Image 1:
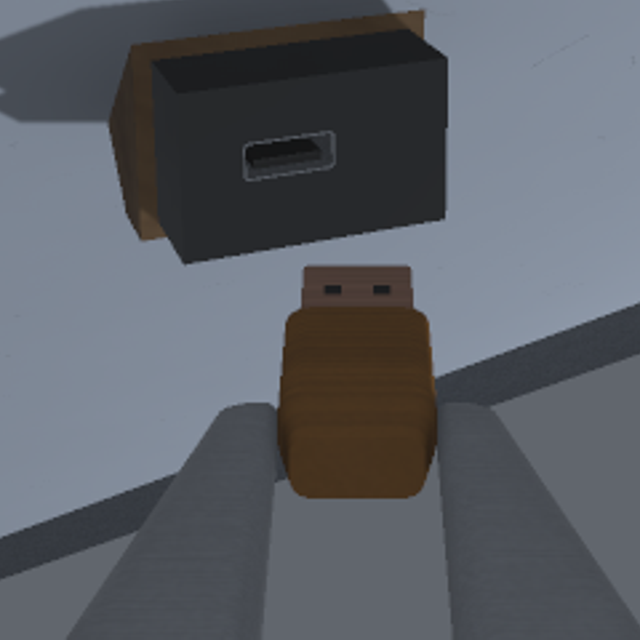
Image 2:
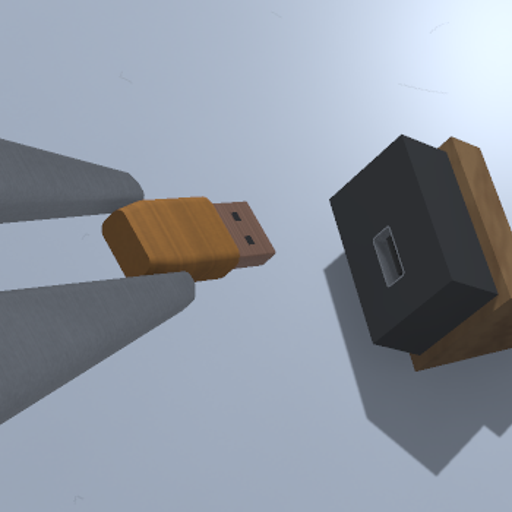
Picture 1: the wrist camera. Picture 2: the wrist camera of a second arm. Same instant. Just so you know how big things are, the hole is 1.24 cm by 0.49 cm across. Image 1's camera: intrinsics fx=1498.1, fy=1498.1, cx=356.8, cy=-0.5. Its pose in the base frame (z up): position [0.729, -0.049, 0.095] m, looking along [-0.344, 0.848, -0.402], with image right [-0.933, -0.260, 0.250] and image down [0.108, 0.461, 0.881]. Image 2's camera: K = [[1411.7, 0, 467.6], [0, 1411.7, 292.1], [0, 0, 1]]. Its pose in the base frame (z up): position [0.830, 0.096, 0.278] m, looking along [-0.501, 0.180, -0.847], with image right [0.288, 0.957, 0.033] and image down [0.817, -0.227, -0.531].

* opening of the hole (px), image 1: (289, 155)
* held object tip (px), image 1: (357, 283)
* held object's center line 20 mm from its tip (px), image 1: (357, 381)
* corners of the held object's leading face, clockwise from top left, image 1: (303, 264), (411, 264), (410, 300), (303, 300)
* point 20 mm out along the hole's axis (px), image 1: (341, 215)
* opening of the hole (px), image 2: (388, 256)
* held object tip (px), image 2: (254, 233)
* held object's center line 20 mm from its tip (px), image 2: (182, 240)
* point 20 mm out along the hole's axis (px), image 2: (317, 234)
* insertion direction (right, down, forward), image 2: [0.67, 0.20, 0.71]
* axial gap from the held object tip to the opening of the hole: 37 mm
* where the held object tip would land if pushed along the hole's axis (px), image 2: (393, 274)
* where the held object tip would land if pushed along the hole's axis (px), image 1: (256, 160)
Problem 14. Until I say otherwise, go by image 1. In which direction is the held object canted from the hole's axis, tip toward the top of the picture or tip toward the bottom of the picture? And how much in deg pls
0.8 degrees up
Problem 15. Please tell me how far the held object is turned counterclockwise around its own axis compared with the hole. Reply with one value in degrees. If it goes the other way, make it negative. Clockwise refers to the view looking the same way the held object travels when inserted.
0.0
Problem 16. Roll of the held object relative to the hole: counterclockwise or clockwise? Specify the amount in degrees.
0.0 degrees
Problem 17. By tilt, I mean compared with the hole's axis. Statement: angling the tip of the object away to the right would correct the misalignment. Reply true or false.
false
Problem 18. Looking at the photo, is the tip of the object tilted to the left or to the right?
To the right.
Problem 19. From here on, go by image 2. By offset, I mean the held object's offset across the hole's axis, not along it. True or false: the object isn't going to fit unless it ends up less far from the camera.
False
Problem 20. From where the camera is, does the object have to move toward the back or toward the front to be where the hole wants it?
back
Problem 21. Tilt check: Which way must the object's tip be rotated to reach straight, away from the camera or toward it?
The tip must be rotated 16.0° toward the camera.
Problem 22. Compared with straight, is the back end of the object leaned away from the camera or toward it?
Toward the camera
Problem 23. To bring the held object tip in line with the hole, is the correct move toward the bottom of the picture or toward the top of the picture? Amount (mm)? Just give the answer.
3 mm up
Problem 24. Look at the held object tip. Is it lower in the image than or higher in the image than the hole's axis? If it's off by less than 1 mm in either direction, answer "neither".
lower
